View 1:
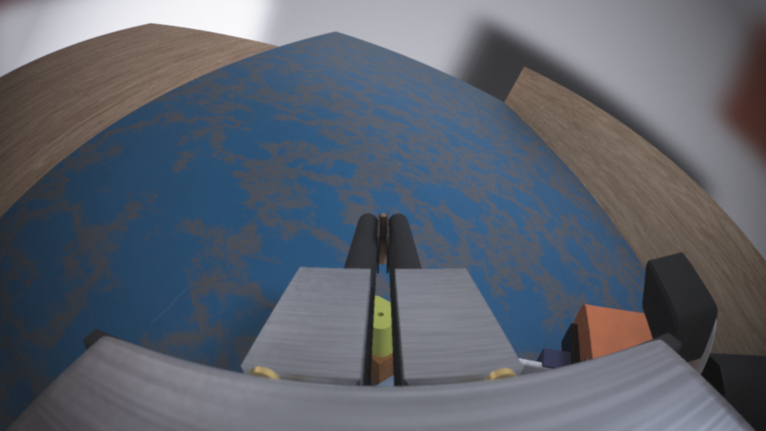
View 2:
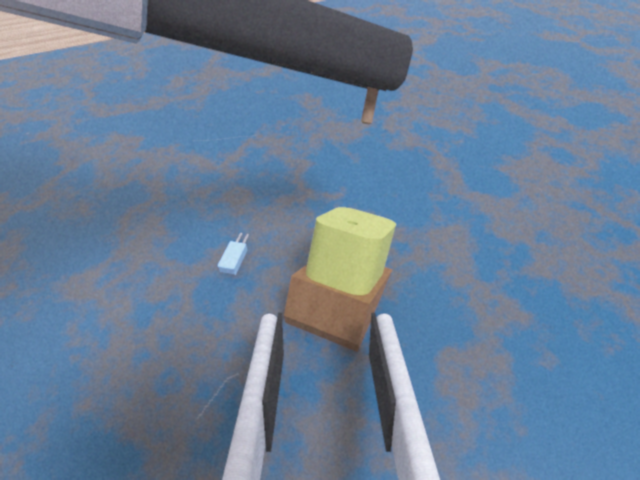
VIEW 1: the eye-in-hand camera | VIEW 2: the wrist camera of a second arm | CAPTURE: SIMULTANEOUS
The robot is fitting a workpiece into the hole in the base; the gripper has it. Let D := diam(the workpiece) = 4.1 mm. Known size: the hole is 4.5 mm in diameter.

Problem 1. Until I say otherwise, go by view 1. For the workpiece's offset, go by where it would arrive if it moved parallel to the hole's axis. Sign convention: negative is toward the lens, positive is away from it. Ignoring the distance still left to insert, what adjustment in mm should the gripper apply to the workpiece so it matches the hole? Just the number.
5
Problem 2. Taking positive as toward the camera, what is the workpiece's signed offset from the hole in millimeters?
+5 mm
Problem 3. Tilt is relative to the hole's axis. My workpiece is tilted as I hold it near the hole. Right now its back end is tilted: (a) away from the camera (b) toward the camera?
b
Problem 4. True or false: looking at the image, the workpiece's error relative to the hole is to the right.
True
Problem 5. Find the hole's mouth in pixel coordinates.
(380, 314)
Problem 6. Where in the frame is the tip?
(382, 263)
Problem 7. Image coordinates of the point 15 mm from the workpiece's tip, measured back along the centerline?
(383, 239)
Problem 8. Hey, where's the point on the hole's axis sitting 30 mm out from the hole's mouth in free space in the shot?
(380, 272)
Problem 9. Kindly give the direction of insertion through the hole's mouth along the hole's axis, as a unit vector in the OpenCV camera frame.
[-0.01, 0.97, 0.25]
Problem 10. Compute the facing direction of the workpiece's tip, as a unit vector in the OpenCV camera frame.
[-0.02, 0.96, 0.28]
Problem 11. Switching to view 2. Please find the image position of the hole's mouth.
(352, 222)
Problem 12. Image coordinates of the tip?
(366, 123)
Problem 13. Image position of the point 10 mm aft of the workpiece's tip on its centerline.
(372, 94)
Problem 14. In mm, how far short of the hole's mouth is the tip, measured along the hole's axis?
38 mm
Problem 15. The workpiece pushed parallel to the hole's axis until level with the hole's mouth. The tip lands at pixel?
(343, 223)
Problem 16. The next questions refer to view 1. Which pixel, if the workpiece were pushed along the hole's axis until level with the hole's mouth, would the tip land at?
(382, 318)
